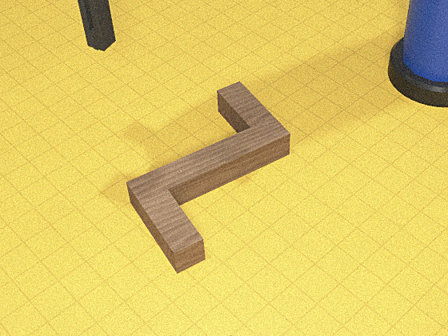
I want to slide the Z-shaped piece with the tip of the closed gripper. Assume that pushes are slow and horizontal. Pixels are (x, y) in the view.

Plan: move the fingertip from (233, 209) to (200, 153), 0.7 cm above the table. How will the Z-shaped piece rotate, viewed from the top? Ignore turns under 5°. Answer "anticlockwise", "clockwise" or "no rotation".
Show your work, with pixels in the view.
In the view, it goes mostly up.
The center of mass is at (211, 167). Projected to the push's height, it's at (212, 172).
The push's line passes through the center of mass.
Pushing up, through the center of mass, slides it with almost no turn.
Answer: no rotation
